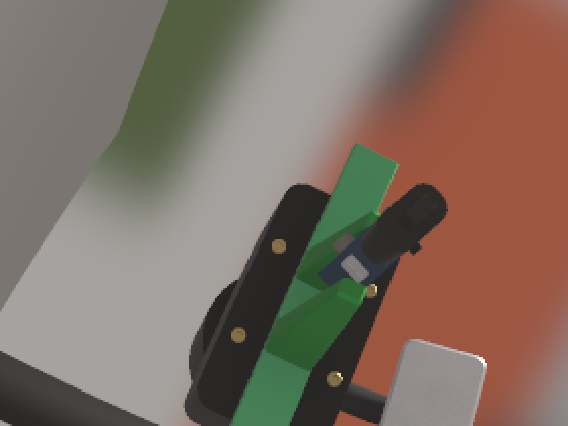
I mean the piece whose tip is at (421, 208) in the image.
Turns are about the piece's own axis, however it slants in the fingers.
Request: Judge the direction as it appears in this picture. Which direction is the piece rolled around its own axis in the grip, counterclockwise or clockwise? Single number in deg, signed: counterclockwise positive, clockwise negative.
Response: -23.7
